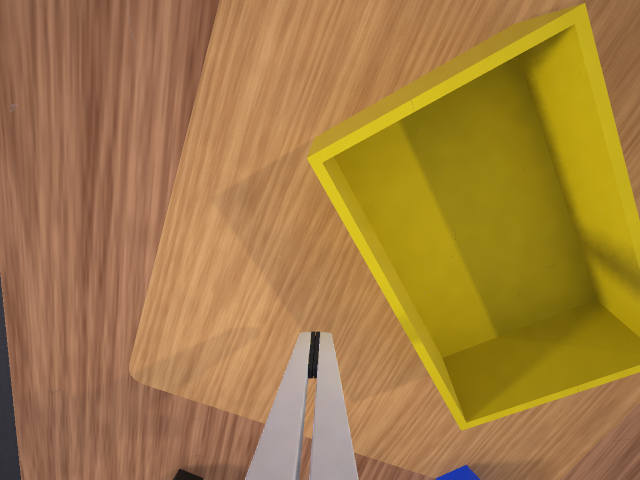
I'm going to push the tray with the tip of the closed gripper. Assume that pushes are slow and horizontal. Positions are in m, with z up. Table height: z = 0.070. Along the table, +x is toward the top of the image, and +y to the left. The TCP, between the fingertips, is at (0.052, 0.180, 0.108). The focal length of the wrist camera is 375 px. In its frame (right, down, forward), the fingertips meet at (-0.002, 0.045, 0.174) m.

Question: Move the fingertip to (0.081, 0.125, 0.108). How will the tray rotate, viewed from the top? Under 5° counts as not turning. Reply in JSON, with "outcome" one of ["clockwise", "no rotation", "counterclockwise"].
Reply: {"outcome": "no rotation"}

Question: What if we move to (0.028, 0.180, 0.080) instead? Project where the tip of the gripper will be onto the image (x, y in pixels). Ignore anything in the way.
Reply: (318, 339)
